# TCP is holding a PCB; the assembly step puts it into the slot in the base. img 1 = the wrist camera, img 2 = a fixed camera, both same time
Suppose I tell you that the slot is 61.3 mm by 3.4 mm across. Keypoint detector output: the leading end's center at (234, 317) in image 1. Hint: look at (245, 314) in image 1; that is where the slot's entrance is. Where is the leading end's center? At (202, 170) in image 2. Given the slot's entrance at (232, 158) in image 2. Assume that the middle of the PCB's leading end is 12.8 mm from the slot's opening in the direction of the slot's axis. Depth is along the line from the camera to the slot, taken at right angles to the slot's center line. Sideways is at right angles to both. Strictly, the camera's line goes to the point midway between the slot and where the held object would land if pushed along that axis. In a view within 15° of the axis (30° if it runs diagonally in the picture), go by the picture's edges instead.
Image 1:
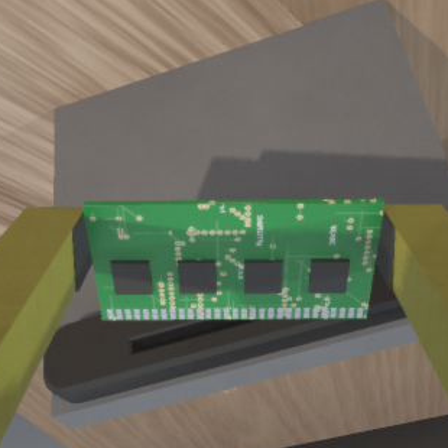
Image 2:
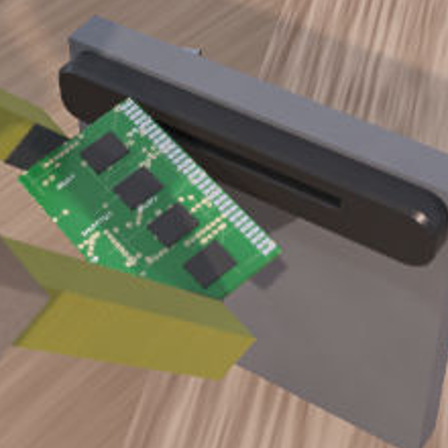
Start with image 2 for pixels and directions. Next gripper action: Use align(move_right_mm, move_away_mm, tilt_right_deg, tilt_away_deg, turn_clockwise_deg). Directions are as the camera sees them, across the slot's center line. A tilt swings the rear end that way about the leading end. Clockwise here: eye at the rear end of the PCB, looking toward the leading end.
align(3.3, 4.8, 9, -22, -5)
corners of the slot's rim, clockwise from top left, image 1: (130, 339), (365, 275), (369, 288), (131, 352)
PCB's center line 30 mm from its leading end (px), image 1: (233, 221)
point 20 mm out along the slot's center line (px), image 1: (219, 281)
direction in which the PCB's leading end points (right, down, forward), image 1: [0.00, 0.79, 0.61]
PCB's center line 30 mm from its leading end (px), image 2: (103, 244)
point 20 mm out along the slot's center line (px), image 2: (187, 205)
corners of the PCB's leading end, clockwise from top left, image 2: (132, 99), (279, 246), (279, 249), (133, 102)
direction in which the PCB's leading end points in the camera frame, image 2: [0.77, -0.57, 0.27]
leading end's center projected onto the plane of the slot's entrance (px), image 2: (231, 141)
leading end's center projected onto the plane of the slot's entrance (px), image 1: (250, 336)
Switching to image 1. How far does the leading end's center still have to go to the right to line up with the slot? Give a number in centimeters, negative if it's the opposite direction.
-0.1
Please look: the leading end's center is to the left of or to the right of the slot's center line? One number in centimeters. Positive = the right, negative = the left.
0.1
